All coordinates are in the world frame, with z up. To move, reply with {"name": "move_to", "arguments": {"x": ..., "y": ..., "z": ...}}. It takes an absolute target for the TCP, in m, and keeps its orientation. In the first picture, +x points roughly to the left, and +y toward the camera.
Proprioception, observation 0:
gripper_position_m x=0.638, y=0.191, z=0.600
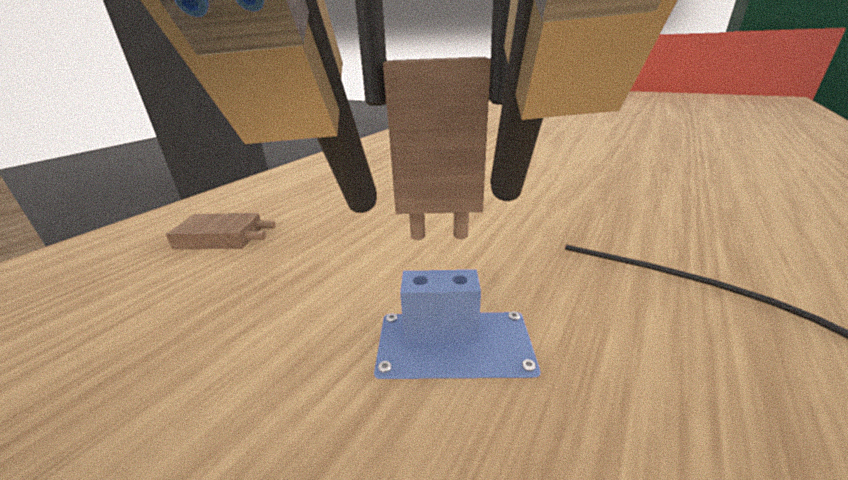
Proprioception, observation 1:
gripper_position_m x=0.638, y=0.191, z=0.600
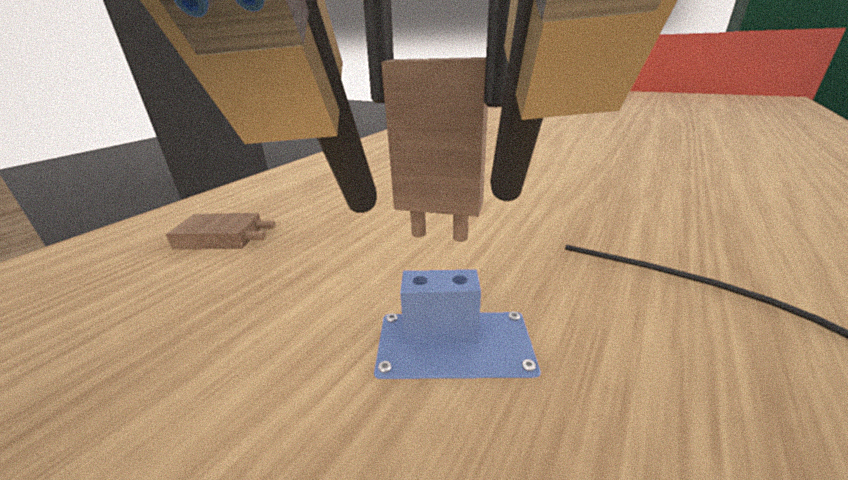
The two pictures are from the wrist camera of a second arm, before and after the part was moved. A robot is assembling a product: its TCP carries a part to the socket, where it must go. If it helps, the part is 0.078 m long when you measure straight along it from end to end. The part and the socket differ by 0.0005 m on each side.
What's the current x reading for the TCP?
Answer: 0.638 m
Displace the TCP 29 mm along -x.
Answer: {"name": "move_to", "arguments": {"x": 0.609, "y": 0.191, "z": 0.600}}
